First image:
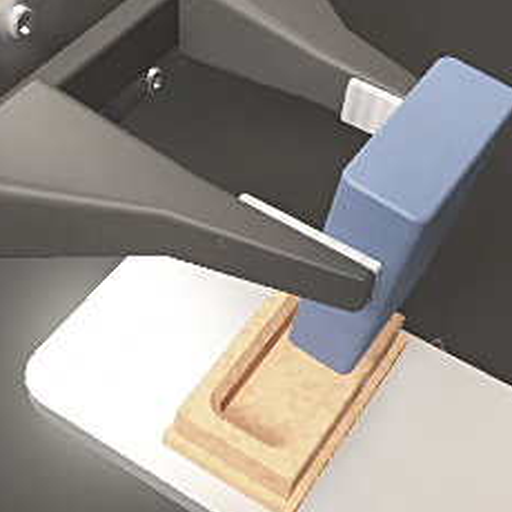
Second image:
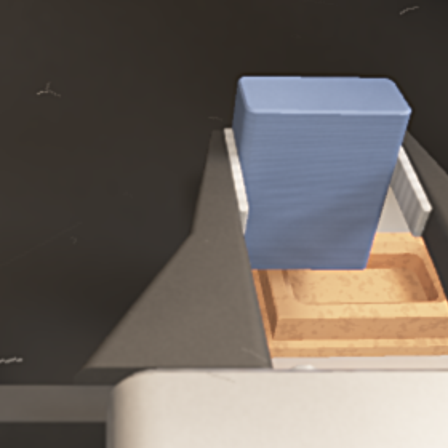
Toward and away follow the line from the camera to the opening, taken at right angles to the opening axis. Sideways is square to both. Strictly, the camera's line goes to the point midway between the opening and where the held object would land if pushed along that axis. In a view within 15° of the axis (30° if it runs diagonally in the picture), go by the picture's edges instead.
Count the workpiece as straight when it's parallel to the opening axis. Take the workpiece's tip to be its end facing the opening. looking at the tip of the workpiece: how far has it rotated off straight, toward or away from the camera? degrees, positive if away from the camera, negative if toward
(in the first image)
+2.6°
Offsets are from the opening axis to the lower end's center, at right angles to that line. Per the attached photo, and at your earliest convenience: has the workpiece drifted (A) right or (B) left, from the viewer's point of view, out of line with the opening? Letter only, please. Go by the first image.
A
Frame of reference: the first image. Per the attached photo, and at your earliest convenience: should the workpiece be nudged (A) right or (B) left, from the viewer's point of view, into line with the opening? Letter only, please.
B
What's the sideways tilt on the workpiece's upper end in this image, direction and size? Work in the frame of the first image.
Right, 4.3°
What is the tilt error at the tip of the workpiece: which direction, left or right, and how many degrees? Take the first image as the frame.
Left, 4.3°
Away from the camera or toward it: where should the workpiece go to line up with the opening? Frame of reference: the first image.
Toward it
